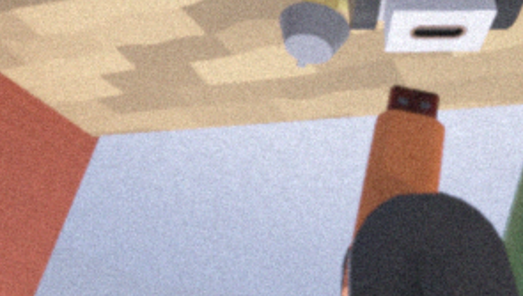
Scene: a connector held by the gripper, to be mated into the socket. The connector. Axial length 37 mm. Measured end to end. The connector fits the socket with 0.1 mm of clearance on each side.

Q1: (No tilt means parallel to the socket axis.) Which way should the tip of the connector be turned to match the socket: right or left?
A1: Left

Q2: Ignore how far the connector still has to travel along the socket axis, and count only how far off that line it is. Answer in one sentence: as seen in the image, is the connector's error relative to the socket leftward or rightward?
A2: Its error is leftward.

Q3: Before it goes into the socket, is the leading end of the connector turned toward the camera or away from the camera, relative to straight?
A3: away

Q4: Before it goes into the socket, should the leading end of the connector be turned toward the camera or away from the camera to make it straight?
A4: toward
